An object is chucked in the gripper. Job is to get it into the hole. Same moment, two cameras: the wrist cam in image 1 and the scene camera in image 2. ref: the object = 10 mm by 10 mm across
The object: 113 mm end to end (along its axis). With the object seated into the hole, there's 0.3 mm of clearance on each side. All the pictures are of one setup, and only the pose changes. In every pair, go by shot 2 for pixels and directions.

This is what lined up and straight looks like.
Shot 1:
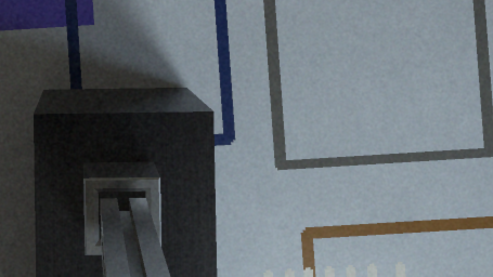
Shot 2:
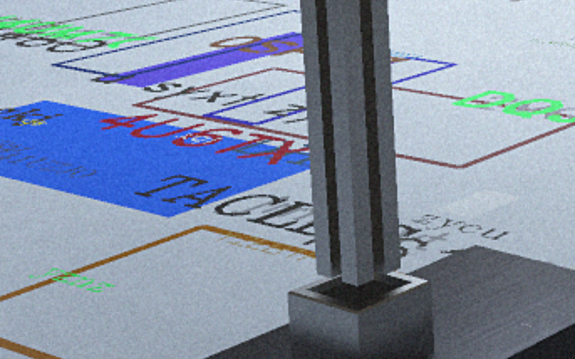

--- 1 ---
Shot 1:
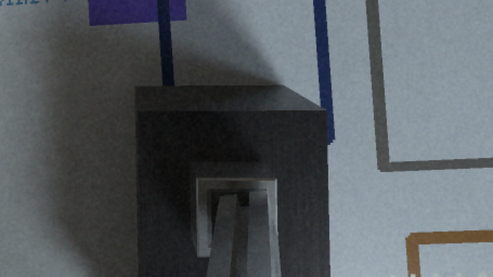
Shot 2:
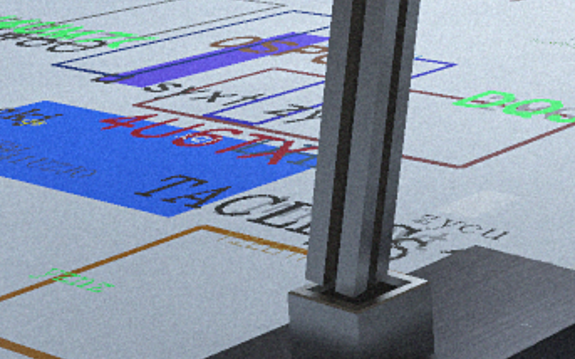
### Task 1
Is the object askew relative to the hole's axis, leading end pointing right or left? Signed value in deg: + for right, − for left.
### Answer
-8.3
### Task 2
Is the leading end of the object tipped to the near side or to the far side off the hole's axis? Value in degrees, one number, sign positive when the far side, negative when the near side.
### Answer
8.1
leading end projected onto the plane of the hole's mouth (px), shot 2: [347, 284]
